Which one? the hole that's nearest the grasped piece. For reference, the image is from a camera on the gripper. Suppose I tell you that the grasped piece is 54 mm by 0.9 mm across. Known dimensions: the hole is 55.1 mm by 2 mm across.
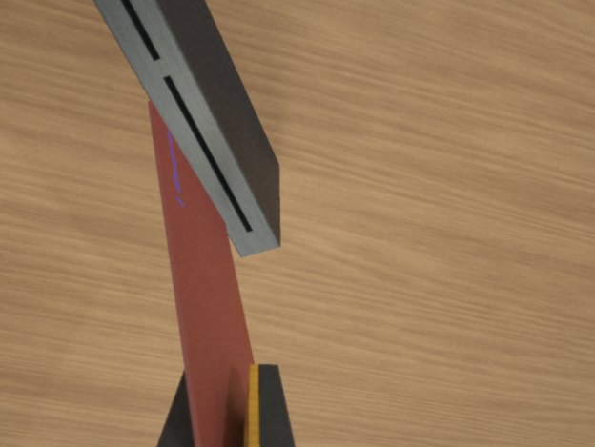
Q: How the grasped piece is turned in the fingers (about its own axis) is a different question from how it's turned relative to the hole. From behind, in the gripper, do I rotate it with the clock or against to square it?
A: with

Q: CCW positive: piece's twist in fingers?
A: +19°

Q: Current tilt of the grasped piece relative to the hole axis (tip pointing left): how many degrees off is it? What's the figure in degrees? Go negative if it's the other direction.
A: 15

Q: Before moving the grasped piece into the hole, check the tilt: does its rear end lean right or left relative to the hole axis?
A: Right

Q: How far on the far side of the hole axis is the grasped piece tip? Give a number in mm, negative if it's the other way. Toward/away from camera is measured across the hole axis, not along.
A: -4.5

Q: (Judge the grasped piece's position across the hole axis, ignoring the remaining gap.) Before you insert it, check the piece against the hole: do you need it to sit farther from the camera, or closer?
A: Farther

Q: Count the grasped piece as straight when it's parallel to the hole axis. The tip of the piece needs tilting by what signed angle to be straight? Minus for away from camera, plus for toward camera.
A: -14°

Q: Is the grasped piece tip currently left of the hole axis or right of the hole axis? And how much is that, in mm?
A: Left, 4.9 mm

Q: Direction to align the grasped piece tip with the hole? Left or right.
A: Right

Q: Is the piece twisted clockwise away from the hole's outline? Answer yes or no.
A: Yes

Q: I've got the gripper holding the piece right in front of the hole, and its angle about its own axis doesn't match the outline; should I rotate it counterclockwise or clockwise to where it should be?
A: Rotate it 5° counterclockwise.
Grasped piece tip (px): [192, 170]
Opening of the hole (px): [212, 162]
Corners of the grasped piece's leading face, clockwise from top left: [150, 104], [153, 103], [224, 220], [221, 220]
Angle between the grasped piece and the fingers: 39°
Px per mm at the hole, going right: 3.6
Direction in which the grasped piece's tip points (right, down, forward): [-0.24, -0.81, 0.53]
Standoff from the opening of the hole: 12.1 mm
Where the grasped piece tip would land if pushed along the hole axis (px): [196, 145]
